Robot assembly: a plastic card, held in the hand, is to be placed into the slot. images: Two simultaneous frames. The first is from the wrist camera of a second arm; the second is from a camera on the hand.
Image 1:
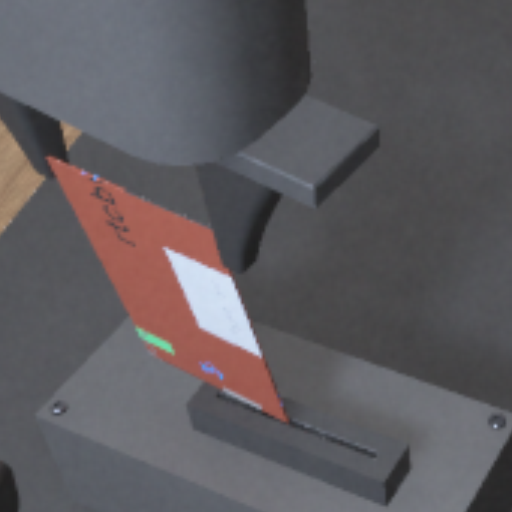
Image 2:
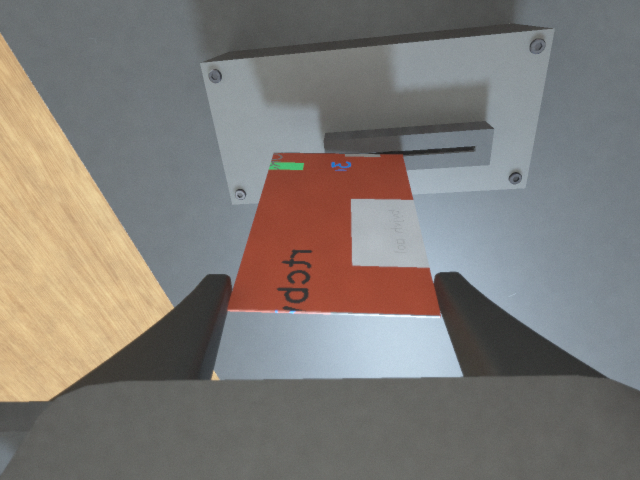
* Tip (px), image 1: x=217, y=387
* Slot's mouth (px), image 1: x=294, y=423
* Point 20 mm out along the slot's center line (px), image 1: x=286, y=378
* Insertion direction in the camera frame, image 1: [0.04, 0.68, 0.73]
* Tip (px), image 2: x=337, y=154
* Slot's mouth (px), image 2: x=406, y=153
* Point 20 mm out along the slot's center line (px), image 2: x=413, y=170
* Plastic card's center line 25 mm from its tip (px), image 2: x=336, y=185
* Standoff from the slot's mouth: 0.7 mm
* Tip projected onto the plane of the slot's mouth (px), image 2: x=337, y=153
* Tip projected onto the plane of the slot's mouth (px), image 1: x=218, y=388
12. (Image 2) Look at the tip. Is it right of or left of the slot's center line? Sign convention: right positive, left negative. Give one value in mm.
-28.3
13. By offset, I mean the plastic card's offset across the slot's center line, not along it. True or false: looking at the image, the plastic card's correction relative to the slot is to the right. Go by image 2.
True
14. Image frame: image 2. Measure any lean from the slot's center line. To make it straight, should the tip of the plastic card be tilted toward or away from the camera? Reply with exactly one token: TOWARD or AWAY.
AWAY
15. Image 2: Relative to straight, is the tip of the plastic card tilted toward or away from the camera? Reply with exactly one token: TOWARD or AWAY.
TOWARD
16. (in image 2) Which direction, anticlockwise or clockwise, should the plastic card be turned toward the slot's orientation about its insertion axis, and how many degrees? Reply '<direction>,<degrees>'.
anticlockwise,5
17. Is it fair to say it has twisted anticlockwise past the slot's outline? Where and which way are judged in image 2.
No
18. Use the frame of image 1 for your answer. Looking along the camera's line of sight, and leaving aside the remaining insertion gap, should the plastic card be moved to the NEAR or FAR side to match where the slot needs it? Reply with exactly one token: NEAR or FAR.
NEAR
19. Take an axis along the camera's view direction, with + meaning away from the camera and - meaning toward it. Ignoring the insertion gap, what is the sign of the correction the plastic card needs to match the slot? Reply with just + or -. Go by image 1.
-
